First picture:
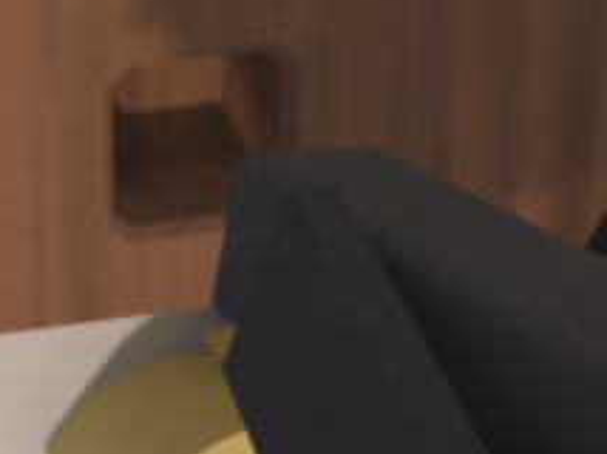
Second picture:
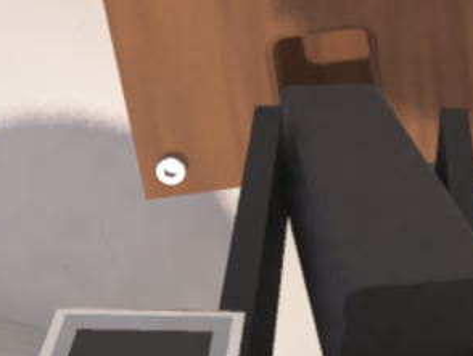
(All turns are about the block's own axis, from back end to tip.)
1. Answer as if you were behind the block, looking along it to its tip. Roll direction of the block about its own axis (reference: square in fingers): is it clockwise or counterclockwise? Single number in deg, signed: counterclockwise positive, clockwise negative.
-3
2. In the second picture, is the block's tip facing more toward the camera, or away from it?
Away
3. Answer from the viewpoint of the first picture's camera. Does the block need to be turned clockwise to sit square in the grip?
No
